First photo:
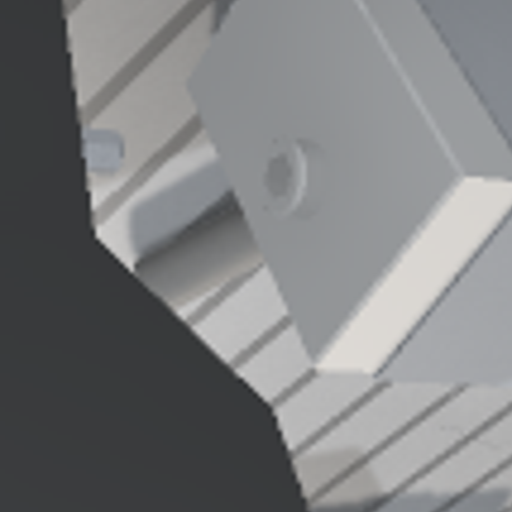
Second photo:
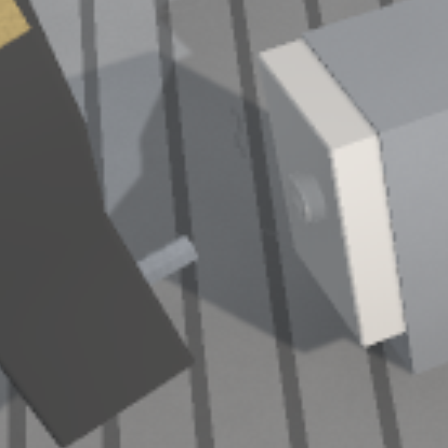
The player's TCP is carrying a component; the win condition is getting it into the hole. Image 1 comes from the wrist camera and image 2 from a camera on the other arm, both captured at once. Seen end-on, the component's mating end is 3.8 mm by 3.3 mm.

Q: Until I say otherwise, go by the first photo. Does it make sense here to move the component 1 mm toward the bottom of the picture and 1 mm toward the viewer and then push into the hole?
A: No. Tilt the component's back end 9.2 degrees toward the viewer, pivoting on its leading end. Then make that move, and guide it straight in.
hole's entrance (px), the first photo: (278,176)
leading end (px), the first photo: (117,153)
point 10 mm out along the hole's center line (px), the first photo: (177,166)
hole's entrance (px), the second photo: (297,200)
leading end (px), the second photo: (191,246)
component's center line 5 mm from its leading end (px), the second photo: (158,264)
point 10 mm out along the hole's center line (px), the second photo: (226,225)
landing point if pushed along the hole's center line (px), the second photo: (299,208)
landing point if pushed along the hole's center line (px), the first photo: (272,169)
